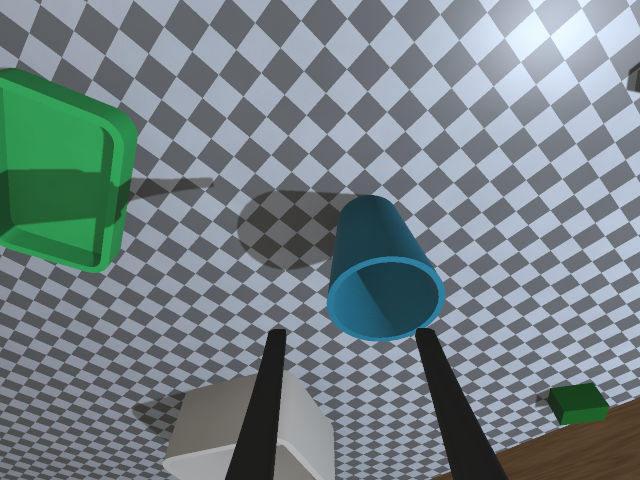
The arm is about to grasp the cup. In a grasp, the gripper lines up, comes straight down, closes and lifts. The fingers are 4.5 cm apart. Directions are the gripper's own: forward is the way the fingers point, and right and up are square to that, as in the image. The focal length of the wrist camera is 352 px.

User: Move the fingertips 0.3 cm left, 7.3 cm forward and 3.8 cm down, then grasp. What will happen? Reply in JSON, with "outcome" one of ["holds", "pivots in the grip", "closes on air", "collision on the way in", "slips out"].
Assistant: {"outcome": "holds"}

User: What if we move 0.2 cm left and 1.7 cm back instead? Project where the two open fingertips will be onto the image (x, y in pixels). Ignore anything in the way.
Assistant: (275, 378) and (422, 377)

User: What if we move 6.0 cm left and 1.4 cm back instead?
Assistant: (92, 368) and (234, 368)

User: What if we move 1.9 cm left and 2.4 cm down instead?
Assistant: (240, 375) and (356, 374)
